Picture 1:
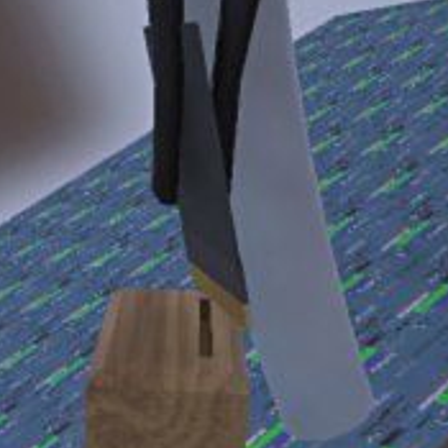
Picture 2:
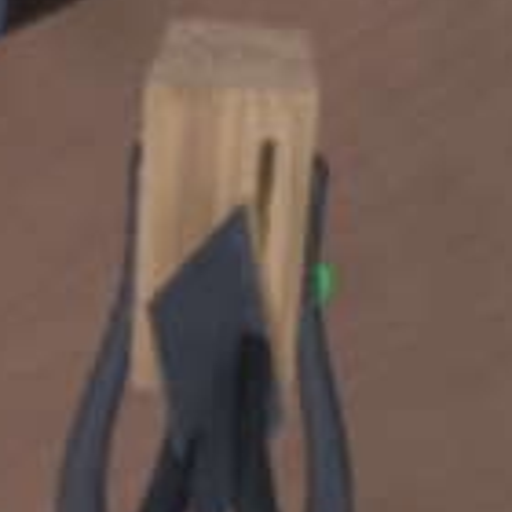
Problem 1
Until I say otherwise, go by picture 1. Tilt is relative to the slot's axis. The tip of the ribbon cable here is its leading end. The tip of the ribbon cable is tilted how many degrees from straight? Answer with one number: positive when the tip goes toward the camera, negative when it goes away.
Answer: -1.8°

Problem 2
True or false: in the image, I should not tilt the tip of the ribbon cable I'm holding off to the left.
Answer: False

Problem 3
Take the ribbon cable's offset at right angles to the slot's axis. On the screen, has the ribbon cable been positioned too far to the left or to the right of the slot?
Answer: It has been positioned too far to the right.

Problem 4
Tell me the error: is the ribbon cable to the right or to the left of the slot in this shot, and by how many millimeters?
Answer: To the right, 2 millimeters

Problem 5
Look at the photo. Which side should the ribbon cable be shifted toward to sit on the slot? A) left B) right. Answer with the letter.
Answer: A

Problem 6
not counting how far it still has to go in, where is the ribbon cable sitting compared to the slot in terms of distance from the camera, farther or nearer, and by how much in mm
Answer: nearer, 5 mm

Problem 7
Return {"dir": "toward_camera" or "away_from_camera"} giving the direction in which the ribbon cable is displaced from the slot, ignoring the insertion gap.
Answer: {"dir": "toward_camera"}
